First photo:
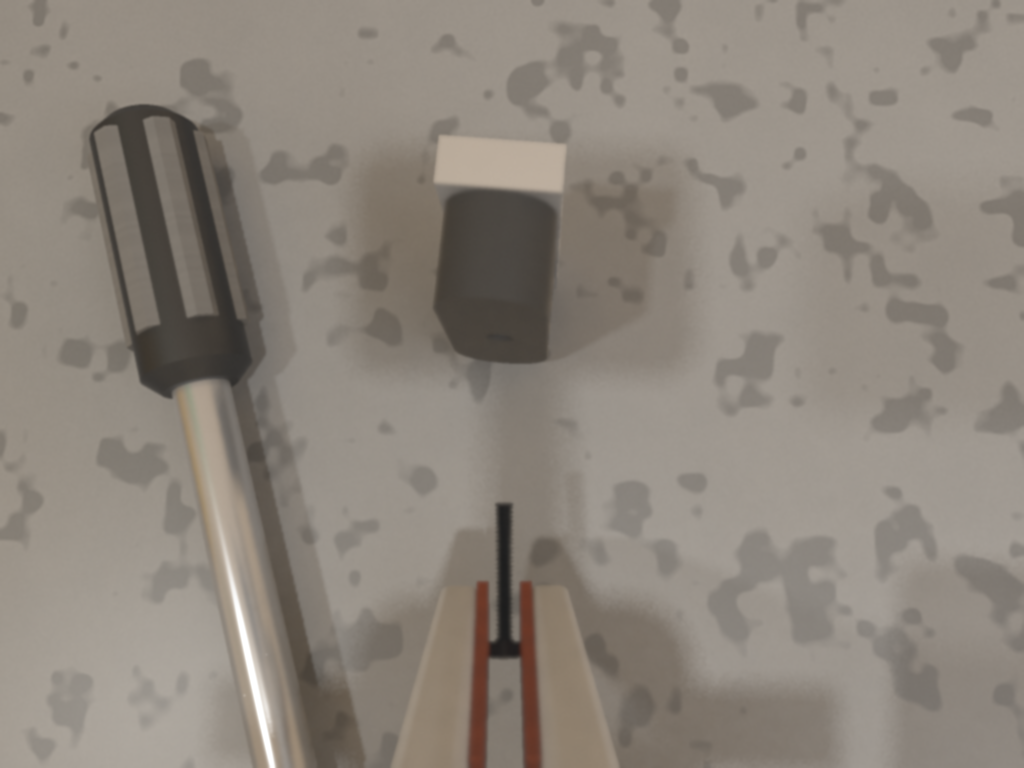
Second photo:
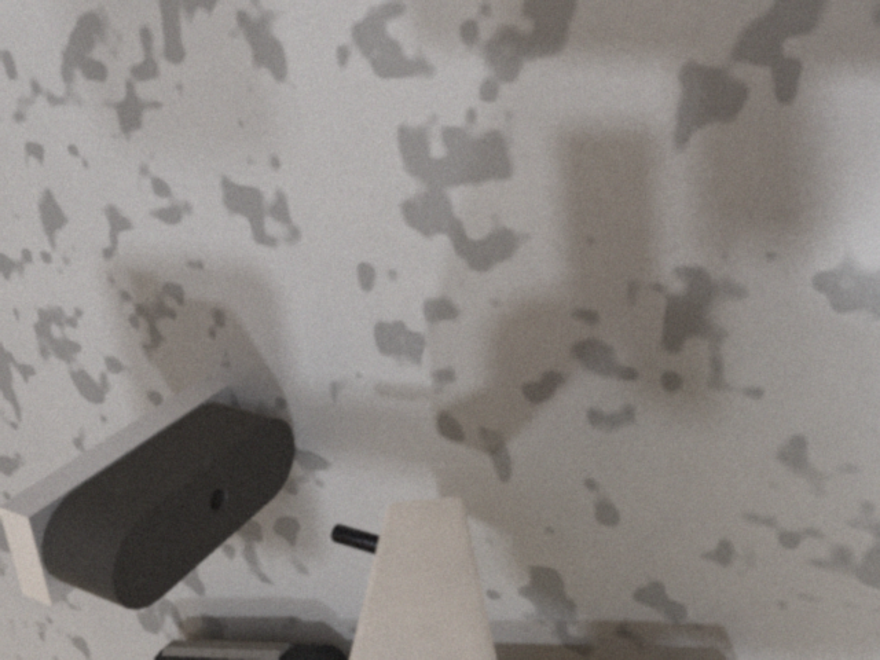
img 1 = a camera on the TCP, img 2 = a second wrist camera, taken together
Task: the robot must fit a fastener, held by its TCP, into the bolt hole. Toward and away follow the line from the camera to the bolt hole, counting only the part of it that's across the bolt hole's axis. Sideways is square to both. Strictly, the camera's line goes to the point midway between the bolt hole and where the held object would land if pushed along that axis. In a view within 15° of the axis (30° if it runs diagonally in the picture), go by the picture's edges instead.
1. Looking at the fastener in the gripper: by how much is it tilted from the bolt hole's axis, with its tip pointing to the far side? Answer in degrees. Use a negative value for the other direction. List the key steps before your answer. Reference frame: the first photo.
Tip at (504, 503)
20 mm back along its center line: (504, 639)
If it were straight, that would be at (491, 637)
The difference has a component of 1.9 px to the near side
At about 0.96 px/mm, that's 1.9 / 0.96 = 2.0 mm
Its rear end leans asin(2.0 / 20) = 6° that way, so its tip points to the far side
Answer: 6
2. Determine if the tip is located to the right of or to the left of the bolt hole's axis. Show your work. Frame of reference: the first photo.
Tip at (504, 503), bolt hole at (499, 337)
Gap along the axis ≈ 26.4 mm
Pushed straight in, it lands at (520, 335)
Its miss has a component of 20.5 px right
Scale that way ≈ 6.23 px/mm
Offset = 20.5 / 6.23 = 3.3 mm
Answer: Right
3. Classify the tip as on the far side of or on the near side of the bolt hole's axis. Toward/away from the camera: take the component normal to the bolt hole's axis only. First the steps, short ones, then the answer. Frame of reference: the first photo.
The first photo: tip at (504, 503), bolt hole at (499, 337)
The second photo: tip at (336, 532), bolt hole at (219, 500)
Let g be the gap along the axis, d the offset away from the first photo's camera, and s the offset to the right in the first photo
s ≈ 3.3 mm
In the first photo it looks 25.2 mm out along the axis: 0.98 g + 0.21 d = 25.2
In the second photo it looks -0.6 mm across the axis (down is positive): -0.65 d - 0.76 s = -0.6
Solving: g = 26.3 mm, d = -2.9 mm
Answer: Near side
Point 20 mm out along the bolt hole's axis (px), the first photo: (487, 460)
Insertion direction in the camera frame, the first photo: [0.09, -0.98, 0.16]
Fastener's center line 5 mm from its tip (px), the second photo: (361, 540)
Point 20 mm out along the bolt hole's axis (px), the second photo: (314, 530)
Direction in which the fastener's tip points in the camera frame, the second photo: [-0.84, -0.09, 0.54]
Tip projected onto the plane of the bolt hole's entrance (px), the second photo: (205, 492)
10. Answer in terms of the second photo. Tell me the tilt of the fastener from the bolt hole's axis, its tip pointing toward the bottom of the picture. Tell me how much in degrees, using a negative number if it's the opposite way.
1
